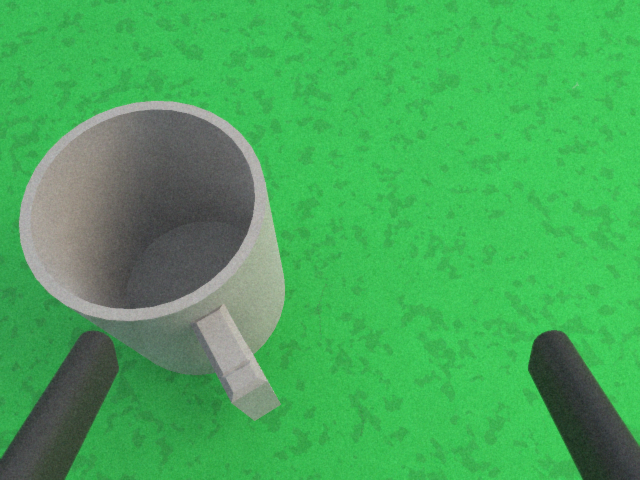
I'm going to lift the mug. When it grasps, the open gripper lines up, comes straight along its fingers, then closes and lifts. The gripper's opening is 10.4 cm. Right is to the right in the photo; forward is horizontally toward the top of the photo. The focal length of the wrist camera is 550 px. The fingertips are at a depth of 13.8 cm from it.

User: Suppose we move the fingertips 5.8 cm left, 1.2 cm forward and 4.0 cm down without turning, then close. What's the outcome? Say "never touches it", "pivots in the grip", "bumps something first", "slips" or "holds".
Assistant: holds

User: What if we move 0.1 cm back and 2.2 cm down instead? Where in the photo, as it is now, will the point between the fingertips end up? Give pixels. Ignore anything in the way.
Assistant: (323, 372)

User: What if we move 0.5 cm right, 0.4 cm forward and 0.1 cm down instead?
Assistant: (343, 340)

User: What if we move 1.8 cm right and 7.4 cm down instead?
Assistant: (371, 394)

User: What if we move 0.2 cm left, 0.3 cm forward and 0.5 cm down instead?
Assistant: (317, 348)

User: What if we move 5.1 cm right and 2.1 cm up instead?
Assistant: (559, 335)

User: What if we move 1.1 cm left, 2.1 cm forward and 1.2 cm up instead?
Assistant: (278, 261)

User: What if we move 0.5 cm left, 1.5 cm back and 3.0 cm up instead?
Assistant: (297, 399)

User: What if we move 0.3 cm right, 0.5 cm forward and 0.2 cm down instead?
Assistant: (334, 336)
